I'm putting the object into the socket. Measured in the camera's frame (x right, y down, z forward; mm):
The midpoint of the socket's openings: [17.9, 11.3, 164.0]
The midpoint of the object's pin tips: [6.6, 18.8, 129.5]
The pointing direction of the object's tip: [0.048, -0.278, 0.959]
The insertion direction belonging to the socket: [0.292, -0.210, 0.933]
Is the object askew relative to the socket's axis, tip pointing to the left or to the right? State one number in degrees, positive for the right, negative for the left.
-14
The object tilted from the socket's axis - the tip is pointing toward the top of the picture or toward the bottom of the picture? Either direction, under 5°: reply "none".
none
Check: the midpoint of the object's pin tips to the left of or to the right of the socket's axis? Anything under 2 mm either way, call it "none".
none
